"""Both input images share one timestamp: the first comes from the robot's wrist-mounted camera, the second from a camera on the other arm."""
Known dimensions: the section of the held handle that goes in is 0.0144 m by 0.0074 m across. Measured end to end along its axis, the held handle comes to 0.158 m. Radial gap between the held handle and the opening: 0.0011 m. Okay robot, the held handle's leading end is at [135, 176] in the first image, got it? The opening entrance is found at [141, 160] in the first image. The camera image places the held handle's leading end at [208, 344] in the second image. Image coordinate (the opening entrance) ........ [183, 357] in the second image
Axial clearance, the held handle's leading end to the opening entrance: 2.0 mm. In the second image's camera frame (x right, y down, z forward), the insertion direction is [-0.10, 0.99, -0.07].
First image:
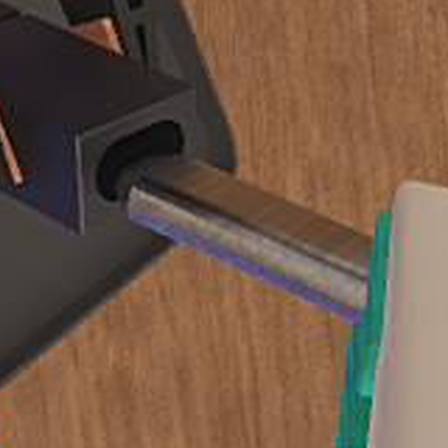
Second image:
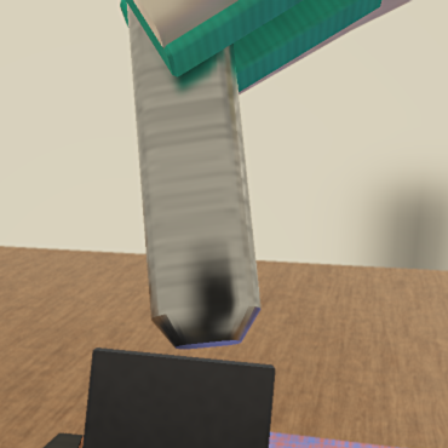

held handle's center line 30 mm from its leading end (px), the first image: [324, 261]
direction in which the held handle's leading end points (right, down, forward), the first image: [-0.88, -0.38, 0.28]
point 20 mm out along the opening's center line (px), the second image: [197, 205]
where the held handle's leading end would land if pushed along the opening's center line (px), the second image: [206, 359]
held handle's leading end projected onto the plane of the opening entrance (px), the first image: [124, 171]

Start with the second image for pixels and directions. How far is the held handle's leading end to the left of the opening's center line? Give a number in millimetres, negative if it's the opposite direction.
-3.0

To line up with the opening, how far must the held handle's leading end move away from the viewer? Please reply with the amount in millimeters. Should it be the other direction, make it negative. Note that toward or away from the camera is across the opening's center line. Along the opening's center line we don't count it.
-0.6

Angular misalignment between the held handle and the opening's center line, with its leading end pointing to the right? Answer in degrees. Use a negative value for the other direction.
10

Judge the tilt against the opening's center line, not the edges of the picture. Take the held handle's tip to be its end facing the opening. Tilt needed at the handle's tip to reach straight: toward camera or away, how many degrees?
Away, 6°

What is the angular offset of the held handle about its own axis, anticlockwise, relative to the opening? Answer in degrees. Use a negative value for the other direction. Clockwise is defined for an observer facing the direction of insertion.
-8

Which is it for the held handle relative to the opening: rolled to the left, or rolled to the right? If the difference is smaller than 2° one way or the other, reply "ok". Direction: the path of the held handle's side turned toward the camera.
left

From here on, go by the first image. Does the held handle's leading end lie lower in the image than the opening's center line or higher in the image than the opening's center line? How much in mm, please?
lower, 2.3 mm

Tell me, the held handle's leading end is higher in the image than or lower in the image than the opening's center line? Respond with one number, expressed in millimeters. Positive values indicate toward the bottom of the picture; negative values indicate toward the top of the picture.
2.3
